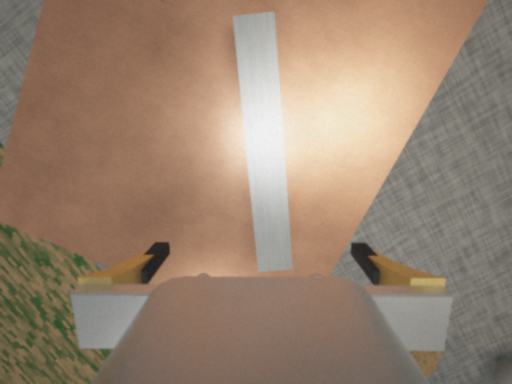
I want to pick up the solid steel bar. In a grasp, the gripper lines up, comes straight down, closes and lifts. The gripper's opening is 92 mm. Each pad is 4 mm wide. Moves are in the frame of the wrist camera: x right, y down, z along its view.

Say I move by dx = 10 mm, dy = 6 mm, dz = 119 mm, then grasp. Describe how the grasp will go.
It swings in the fingers, since they grip too far from its center of mass.

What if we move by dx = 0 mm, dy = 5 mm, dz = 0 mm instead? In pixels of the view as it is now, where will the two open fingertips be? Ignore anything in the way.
(170, 257) and (350, 257)

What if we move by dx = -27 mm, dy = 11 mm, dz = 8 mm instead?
(125, 266) and (295, 266)
